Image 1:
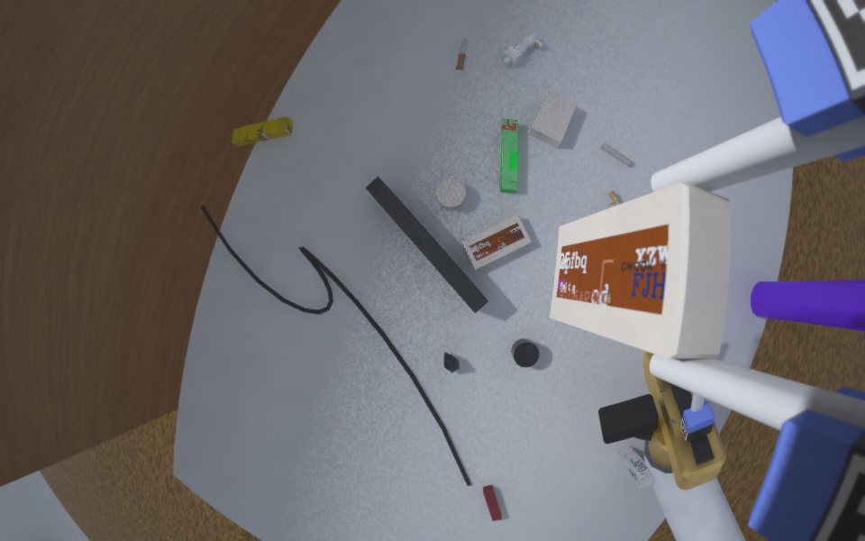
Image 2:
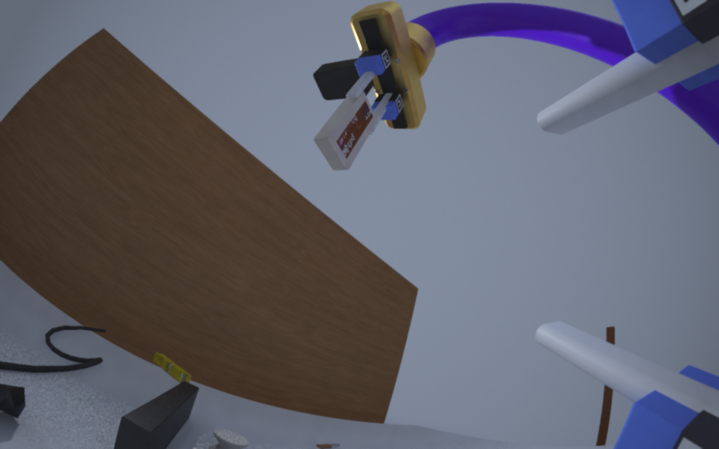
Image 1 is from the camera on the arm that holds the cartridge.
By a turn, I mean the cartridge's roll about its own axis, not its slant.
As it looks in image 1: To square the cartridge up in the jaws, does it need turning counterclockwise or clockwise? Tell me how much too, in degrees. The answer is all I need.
6° counterclockwise
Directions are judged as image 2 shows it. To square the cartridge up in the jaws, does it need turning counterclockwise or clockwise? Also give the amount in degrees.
6° clockwise
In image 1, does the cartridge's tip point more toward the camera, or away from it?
Away
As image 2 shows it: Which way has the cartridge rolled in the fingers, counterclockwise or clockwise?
Counterclockwise
